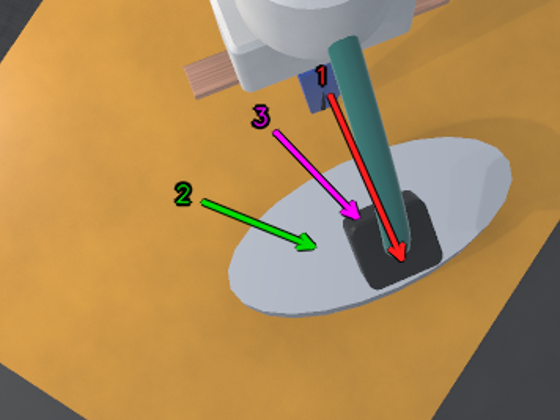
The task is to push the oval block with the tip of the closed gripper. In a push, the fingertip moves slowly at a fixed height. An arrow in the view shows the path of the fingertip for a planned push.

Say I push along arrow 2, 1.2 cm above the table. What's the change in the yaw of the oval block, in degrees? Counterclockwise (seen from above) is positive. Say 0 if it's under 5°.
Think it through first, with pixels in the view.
The push goes from (203, 202) to (312, 246).
In the view, it goes mostly right.
The center of mass is at (369, 229).
The push's line passes below the center of mass.
Pushing right, below the center of mass, turns it counterclockwise.
Answer: 13
